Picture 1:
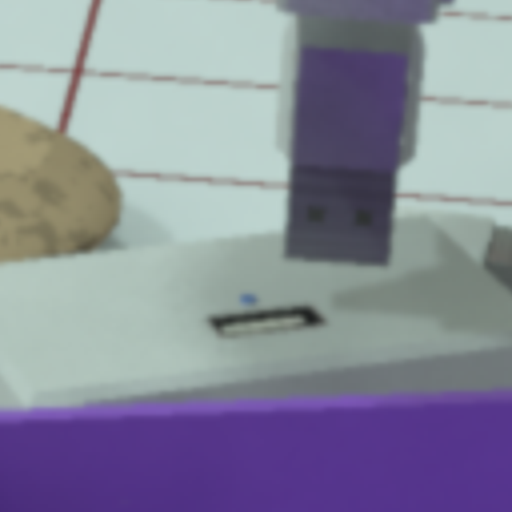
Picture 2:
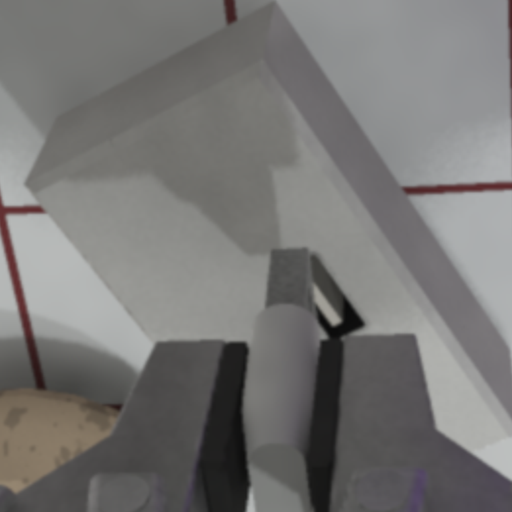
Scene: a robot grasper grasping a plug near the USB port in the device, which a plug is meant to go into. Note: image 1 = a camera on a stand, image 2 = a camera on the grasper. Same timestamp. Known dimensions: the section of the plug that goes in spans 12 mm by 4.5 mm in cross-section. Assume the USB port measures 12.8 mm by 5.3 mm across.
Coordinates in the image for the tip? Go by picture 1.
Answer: (336, 255)

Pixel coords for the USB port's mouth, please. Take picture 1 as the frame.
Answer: (266, 321)

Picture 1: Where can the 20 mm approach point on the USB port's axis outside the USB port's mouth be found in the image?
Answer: (278, 150)

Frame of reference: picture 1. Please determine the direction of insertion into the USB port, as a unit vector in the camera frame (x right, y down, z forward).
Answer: [-0.06, 0.81, 0.58]

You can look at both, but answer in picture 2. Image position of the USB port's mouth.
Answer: (323, 298)

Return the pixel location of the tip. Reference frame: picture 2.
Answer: (294, 289)

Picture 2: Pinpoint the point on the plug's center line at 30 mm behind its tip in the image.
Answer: (280, 484)

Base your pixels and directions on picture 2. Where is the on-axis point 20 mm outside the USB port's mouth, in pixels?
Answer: (314, 412)

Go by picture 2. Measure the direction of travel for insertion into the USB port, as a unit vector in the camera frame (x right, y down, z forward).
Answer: [0.04, -0.42, 0.91]

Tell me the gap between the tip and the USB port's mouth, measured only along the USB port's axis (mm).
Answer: 7 mm

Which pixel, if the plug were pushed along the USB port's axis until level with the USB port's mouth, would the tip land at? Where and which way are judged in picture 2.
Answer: (299, 251)

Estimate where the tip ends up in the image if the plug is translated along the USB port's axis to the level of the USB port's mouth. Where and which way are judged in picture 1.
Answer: (331, 317)

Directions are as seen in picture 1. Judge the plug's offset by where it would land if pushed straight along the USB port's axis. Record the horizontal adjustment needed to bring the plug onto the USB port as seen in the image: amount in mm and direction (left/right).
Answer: 7 mm left

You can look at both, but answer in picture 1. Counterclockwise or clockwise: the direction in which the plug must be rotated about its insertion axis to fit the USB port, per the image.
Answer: counterclockwise

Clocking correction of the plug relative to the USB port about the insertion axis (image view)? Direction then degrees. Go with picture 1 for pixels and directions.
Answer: CCW 25.9 deg

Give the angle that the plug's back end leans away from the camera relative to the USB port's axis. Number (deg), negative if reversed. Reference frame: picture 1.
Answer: -1.6

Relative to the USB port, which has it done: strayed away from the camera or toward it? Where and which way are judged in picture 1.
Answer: away

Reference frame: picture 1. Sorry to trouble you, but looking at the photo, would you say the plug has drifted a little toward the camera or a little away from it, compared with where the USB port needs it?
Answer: away
